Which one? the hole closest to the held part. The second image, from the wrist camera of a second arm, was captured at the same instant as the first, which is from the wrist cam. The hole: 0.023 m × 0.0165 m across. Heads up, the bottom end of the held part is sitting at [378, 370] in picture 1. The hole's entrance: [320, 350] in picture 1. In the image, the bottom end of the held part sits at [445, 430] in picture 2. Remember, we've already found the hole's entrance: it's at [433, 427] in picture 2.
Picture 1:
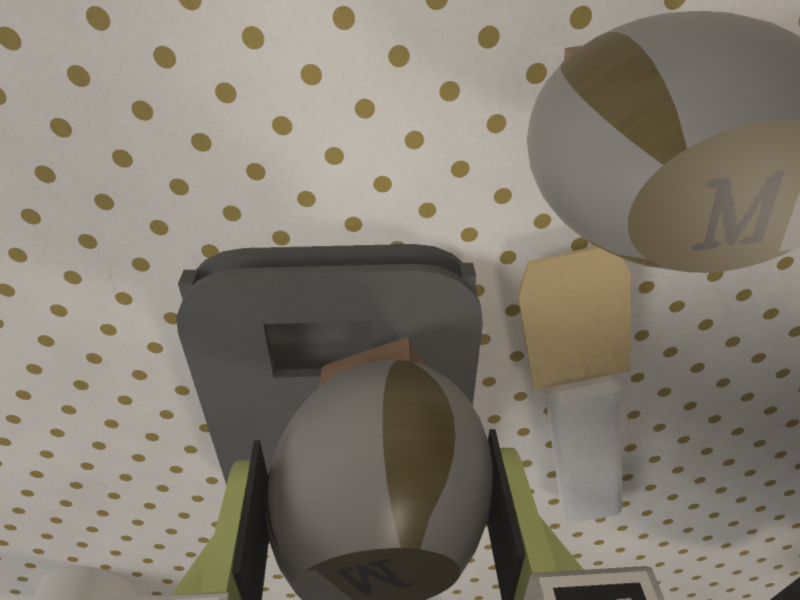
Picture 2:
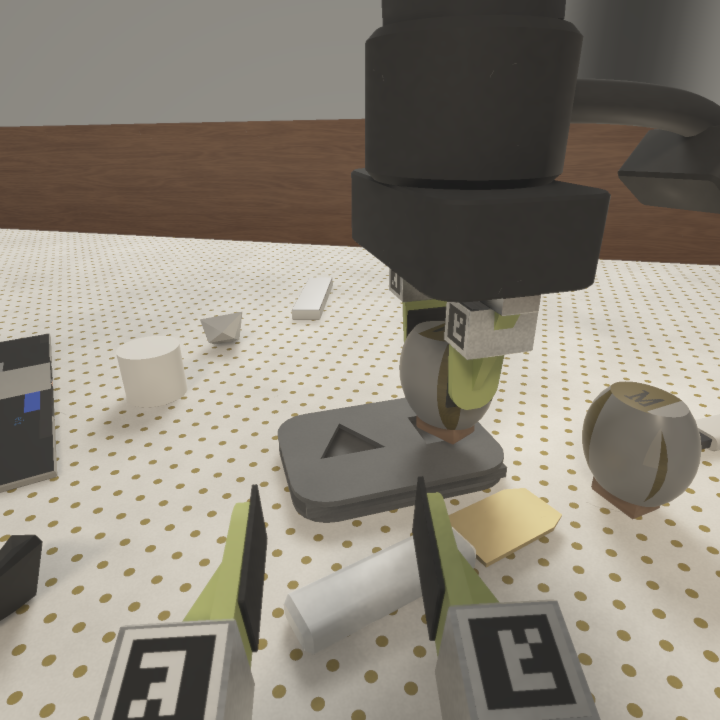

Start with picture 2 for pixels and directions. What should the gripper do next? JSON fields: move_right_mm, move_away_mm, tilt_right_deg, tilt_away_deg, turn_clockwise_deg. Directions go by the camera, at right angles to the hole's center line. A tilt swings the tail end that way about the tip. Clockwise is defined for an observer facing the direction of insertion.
{"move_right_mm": -5.0, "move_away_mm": 11.7, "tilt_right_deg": 2, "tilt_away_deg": -1, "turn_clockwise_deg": 25}

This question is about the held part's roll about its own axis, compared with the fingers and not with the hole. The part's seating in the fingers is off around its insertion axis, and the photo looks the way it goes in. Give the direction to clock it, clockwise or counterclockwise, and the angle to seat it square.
clockwise, 25°

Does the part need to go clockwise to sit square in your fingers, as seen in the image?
Yes
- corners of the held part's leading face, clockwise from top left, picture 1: [324, 365], [406, 337], [431, 375], [353, 400]
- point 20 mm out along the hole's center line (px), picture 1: [314, 421]
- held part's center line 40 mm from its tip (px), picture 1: [376, 551]
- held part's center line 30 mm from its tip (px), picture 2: [445, 365]
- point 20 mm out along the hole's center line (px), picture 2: [435, 387]
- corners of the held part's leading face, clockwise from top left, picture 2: [417, 427], [437, 416], [472, 432], [452, 444]
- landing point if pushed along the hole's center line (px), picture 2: [444, 442]
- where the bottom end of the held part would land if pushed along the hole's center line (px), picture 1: [378, 350]

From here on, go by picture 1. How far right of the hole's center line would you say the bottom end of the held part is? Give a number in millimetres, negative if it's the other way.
12.8

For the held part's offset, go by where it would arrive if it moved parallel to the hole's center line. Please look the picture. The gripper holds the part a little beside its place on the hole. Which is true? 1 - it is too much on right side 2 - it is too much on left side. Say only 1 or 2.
1
